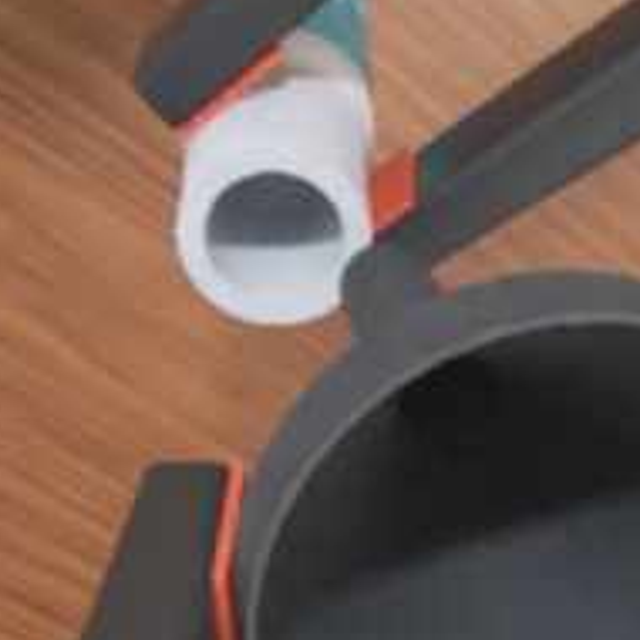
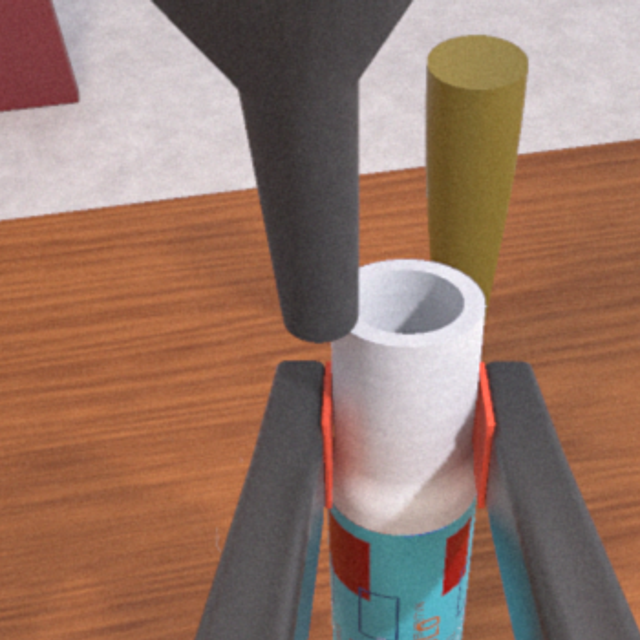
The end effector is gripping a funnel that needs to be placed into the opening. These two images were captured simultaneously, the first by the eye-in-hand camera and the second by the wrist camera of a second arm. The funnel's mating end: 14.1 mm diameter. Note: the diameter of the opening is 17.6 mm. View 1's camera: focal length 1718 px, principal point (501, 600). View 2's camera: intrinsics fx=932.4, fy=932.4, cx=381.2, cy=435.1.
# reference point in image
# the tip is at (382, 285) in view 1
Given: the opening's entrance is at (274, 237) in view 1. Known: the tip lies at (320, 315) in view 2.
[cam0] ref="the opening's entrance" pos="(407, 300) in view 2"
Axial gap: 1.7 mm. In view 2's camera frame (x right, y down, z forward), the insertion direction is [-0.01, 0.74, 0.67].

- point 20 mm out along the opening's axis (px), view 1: (272, 311)
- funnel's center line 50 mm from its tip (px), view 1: (476, 455)
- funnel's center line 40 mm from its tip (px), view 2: (296, 65)
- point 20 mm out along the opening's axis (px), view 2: (411, 180)
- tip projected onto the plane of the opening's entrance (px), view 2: (321, 324)
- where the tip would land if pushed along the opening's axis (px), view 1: (382, 279)
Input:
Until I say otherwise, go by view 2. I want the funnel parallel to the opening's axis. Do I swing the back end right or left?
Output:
right
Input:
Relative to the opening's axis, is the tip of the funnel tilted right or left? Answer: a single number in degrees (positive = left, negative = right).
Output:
-2
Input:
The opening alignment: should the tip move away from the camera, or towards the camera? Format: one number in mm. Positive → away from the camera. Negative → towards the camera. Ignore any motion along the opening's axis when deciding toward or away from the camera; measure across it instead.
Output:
6.3
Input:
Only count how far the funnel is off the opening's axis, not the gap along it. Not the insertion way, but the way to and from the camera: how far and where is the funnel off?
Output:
6.3 mm too close to the camera
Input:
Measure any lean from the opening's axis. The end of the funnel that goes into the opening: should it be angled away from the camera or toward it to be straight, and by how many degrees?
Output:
Toward the camera, 11°
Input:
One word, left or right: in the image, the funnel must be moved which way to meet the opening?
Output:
right
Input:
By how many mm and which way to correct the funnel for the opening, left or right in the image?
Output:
13.1 mm right
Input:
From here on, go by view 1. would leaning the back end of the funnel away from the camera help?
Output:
yes
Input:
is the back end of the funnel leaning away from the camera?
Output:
no
